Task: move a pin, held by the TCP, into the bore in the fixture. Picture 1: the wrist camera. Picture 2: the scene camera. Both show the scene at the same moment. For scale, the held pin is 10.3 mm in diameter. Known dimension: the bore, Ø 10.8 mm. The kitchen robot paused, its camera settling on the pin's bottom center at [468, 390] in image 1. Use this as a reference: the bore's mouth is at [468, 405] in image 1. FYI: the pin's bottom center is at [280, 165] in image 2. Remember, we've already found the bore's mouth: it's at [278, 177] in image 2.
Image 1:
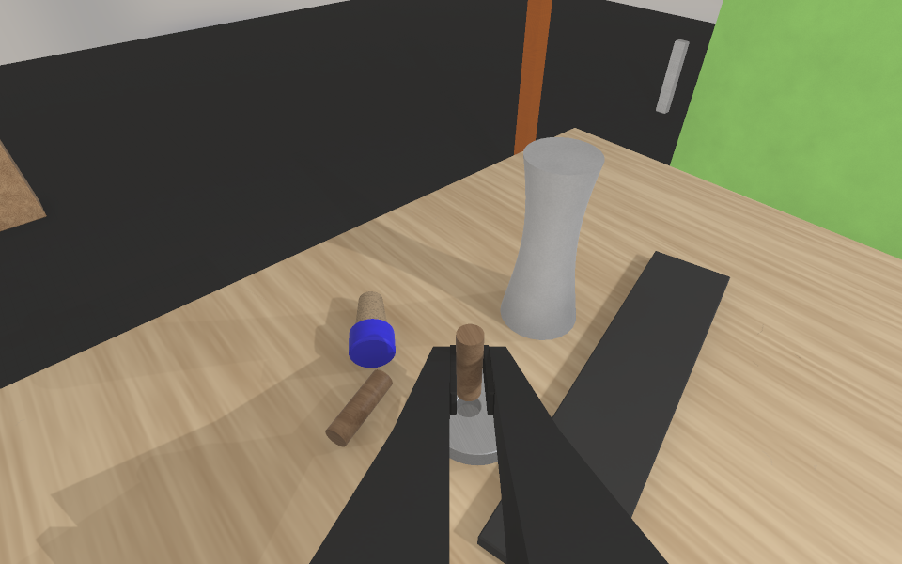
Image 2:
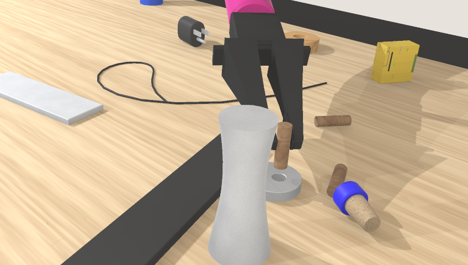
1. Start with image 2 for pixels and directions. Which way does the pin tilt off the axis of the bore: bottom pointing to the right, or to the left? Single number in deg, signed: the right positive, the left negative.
0
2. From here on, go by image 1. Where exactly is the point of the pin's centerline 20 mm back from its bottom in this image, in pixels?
[469, 359]
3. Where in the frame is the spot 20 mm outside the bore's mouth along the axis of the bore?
[469, 375]
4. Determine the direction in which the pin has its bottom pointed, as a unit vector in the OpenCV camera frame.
[0.01, 0.74, 0.67]
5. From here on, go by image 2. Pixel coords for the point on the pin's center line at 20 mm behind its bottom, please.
[283, 142]
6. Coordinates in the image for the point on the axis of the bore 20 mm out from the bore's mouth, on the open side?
[281, 154]
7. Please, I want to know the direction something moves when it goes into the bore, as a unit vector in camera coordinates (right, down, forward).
[-0.05, 0.89, 0.46]
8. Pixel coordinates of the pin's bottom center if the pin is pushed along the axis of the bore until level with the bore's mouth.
[279, 177]
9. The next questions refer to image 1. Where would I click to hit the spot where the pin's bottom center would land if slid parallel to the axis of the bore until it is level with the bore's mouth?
[467, 405]
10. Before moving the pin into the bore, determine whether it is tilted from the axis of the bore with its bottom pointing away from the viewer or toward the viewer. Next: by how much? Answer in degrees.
1° away
